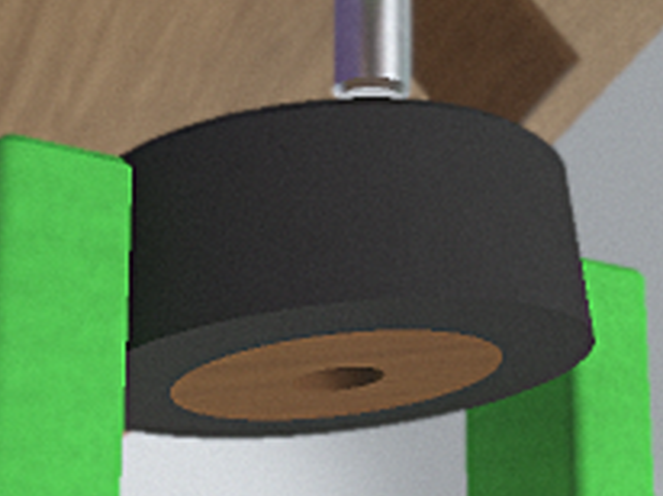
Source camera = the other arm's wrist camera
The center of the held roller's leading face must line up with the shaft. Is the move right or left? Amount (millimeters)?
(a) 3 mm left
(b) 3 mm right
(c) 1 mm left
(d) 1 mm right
b
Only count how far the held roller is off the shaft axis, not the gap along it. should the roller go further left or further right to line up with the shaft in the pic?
further right
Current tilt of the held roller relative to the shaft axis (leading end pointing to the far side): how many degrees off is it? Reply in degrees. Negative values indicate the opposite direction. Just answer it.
4
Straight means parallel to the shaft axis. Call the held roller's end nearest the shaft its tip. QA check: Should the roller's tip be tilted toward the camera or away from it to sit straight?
The tip should be tilted 4° toward the camera.
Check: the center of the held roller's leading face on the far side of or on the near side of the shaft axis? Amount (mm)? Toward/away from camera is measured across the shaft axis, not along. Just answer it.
0 mm
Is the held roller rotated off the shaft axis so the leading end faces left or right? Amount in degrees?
left, 7°
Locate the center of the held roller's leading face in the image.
(317, 203)
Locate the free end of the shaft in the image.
(371, 99)
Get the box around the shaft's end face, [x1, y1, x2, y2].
[340, 87, 402, 110]
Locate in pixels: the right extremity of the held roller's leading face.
(562, 178)
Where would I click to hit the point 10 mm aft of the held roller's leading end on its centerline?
(335, 361)
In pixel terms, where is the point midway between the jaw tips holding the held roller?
(324, 234)
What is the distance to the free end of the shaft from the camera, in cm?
8.6 cm
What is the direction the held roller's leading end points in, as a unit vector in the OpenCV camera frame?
[-0.13, -0.96, 0.27]
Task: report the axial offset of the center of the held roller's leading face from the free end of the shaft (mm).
7 mm
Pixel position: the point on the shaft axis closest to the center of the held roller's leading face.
(371, 203)
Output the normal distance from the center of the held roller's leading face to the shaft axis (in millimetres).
3 mm
